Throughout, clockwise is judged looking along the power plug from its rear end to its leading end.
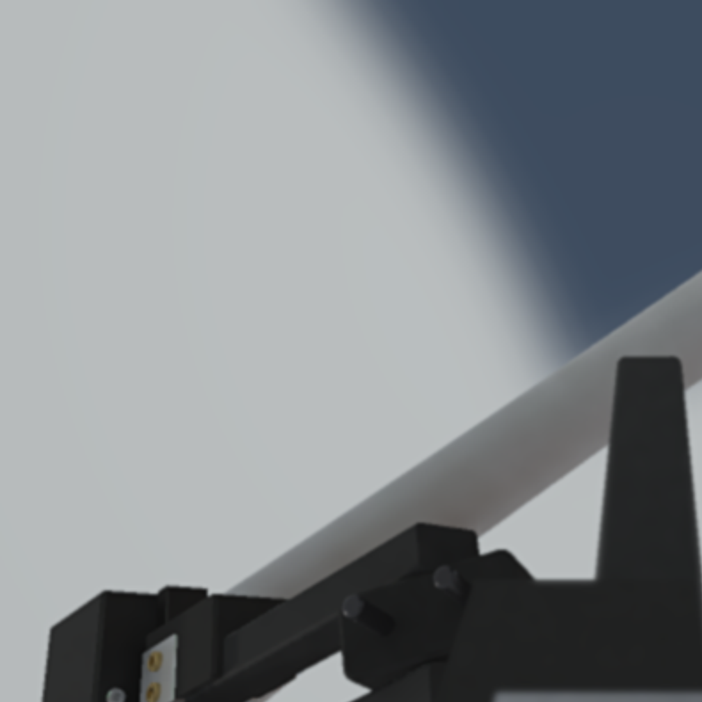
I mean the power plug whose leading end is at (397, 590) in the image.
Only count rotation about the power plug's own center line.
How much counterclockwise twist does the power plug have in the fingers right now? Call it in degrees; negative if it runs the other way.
-2
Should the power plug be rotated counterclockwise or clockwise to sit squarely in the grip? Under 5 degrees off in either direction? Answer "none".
none
